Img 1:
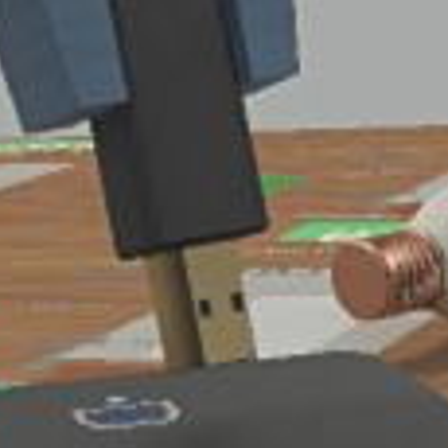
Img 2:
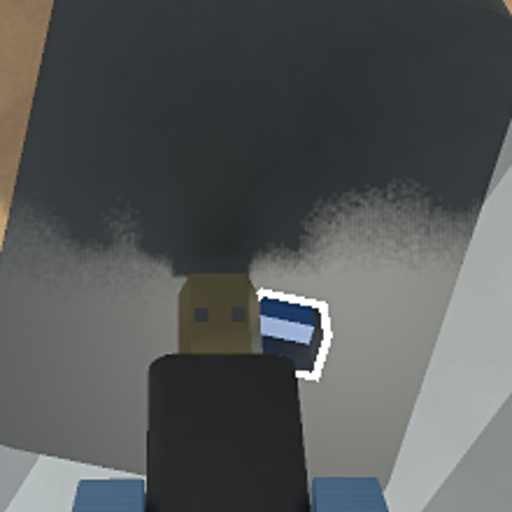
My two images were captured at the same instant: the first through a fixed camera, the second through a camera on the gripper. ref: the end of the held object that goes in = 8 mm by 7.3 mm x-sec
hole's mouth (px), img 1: (129, 416)
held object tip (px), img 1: (218, 365)
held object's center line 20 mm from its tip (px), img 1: (177, 168)
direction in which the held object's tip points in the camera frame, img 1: [0.19, 0.97, -0.12]
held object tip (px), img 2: (218, 298)
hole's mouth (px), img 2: (282, 333)
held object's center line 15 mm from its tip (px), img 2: (222, 420)
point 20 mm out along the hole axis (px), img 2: (291, 460)
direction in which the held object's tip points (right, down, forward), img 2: [0.00, -0.52, 0.85]
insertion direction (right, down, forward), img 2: [0.03, -0.31, 0.95]
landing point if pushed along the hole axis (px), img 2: (218, 269)
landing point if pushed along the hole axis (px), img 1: (222, 418)

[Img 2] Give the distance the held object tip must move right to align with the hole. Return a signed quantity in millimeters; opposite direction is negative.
6.4

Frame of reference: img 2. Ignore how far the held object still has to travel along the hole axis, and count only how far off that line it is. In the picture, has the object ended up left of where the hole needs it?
Yes

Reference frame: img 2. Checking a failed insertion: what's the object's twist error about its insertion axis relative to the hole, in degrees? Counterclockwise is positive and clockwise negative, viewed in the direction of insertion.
13°

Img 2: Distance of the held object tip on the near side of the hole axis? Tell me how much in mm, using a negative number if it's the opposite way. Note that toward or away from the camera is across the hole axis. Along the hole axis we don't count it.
7.9

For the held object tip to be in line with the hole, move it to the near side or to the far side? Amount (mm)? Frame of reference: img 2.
7.9 mm to the far side

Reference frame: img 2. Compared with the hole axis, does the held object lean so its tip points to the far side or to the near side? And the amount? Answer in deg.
13° to the near side

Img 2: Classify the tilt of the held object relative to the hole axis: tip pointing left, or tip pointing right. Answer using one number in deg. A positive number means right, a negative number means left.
-1

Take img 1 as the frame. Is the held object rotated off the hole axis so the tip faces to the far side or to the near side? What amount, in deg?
11° to the near side

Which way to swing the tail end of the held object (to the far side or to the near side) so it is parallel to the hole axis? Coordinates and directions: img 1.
near side
